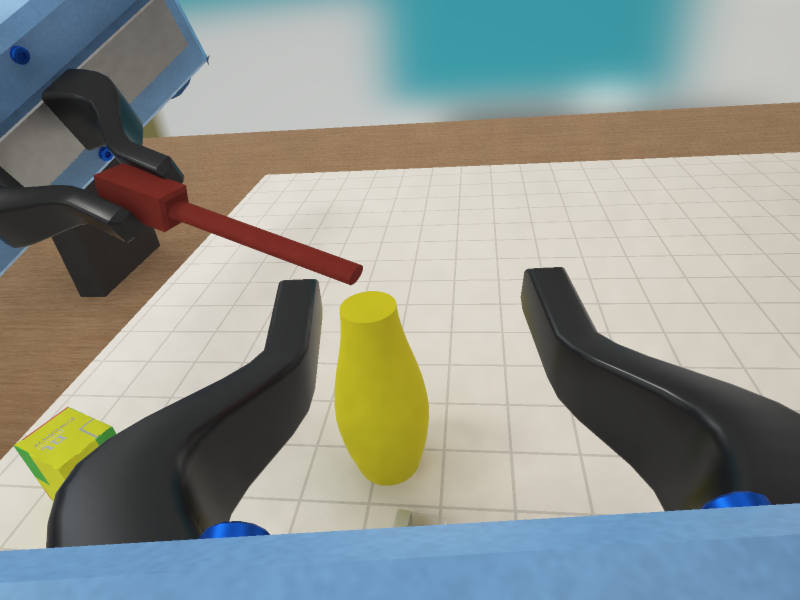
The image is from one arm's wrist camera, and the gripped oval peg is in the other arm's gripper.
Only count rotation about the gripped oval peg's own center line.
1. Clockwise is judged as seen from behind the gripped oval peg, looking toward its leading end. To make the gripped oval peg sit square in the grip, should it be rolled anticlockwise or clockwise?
Clockwise

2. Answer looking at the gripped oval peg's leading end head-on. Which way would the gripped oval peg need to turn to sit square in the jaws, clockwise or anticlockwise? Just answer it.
Anticlockwise

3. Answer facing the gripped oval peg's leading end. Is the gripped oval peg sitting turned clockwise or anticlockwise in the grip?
Clockwise

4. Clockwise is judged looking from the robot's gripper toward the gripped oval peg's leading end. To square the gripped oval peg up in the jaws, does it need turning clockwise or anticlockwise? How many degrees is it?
Clockwise, 28 degrees
